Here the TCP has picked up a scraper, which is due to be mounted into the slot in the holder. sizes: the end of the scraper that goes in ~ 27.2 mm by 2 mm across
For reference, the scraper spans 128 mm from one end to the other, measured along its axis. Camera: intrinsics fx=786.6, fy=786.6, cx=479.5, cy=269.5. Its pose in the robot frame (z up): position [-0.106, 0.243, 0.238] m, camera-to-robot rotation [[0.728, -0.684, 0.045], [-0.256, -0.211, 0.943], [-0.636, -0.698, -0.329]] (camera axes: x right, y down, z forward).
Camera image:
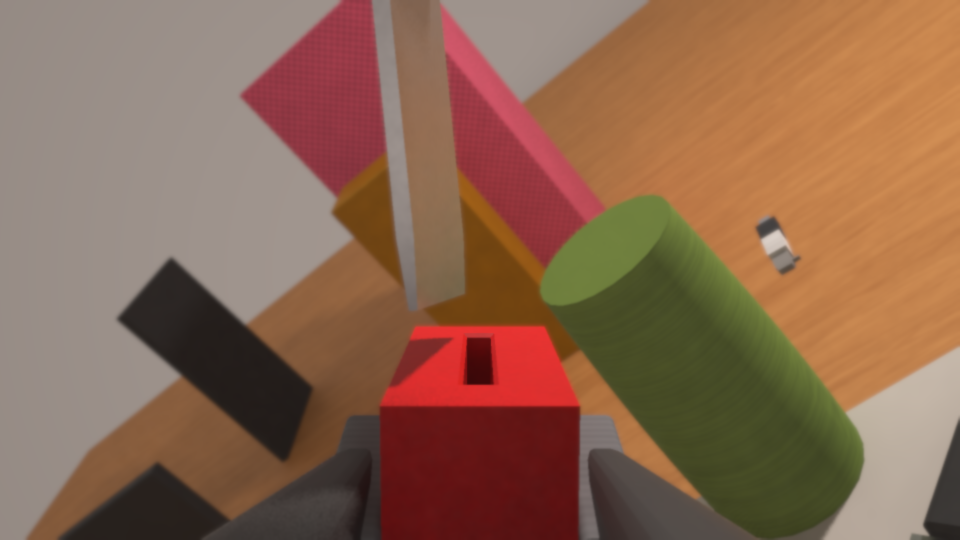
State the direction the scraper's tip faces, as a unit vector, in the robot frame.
[-0.61, -0.21, -0.76]
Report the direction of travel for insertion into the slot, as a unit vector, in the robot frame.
[-0.67, -0.11, -0.73]
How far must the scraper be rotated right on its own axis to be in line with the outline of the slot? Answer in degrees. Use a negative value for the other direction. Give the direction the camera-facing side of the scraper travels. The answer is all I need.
10
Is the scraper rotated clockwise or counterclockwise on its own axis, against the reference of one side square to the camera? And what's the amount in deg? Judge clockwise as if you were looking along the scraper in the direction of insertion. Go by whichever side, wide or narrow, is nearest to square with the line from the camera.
Clockwise, 13°
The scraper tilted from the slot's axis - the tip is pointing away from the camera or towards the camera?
Towards
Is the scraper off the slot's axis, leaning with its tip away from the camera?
No
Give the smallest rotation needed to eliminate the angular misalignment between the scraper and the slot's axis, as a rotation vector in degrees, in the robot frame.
[4, 4, -5]
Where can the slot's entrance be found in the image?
[478, 355]
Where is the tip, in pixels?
[440, 301]
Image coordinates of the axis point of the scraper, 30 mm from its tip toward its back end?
[416, 60]
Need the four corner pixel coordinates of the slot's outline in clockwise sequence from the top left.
[466, 333], [490, 333], [494, 383], [462, 383]
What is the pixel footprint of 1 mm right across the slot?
7.9
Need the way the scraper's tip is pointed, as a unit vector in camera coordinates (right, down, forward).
[0.10, 0.99, 0.02]
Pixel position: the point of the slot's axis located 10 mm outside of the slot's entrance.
[478, 276]
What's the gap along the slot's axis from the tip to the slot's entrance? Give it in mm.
6.9 mm
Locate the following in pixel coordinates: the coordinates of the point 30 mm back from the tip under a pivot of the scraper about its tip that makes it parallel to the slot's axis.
[439, 55]
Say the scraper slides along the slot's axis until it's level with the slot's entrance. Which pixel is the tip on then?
[441, 355]
